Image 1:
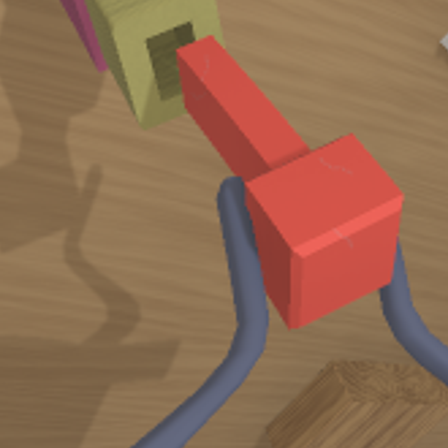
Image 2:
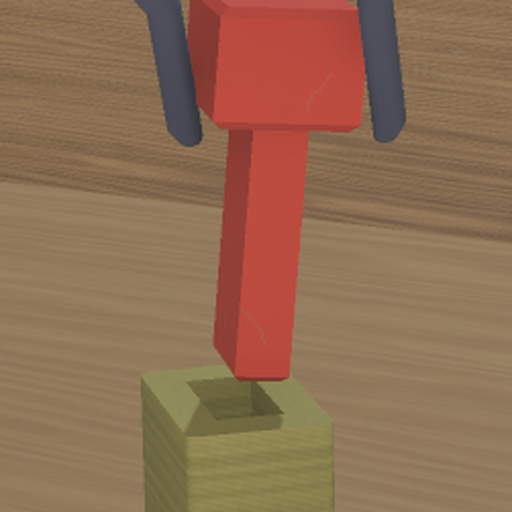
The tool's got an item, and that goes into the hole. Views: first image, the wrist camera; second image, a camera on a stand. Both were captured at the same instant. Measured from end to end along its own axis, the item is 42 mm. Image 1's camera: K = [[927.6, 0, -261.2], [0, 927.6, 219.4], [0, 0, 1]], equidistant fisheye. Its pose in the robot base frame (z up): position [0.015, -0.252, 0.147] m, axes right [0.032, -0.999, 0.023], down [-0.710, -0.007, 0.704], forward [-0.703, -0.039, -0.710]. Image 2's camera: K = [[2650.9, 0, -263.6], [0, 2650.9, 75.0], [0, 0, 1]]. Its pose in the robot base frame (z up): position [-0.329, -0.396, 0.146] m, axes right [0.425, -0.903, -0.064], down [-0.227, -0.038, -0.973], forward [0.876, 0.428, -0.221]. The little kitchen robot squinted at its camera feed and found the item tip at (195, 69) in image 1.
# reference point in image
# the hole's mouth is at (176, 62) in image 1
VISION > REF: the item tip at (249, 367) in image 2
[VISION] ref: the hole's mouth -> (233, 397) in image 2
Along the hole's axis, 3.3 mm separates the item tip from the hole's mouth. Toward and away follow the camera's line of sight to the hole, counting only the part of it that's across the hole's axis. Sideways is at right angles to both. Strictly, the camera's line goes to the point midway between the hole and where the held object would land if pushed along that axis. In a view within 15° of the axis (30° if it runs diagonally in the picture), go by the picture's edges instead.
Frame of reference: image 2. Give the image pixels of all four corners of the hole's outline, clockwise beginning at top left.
(185, 381), (250, 375), (284, 413), (216, 420)

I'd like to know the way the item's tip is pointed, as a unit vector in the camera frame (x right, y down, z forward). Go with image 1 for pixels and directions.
[-0.11, -0.66, 0.74]

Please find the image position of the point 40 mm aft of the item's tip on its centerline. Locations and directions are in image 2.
(277, 14)

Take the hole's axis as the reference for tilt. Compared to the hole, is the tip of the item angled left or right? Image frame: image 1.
Left.

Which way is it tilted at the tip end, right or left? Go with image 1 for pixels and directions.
left

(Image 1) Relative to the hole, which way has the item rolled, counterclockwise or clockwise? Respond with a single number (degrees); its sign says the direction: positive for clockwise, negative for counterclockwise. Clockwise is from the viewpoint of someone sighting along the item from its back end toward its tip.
4

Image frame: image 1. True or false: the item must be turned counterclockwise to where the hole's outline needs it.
True

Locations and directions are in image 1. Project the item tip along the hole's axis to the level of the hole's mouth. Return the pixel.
(187, 56)

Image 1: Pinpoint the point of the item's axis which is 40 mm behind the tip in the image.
(341, 259)

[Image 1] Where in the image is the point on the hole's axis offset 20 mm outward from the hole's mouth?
(228, 150)

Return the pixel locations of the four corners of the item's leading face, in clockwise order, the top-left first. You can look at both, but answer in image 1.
(178, 49), (205, 37), (211, 88), (186, 99)

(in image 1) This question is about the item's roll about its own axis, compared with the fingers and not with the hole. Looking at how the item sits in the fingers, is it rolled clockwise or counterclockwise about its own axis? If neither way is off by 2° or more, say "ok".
Counterclockwise

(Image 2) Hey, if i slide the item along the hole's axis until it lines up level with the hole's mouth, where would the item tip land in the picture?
(250, 394)

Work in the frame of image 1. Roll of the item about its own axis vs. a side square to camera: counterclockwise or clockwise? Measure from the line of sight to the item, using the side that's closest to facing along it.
Clockwise

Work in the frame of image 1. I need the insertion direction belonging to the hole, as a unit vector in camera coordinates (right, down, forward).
[-0.02, -0.70, 0.71]

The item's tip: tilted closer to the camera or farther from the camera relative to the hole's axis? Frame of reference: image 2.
Closer

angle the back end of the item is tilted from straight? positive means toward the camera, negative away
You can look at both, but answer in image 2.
-2°
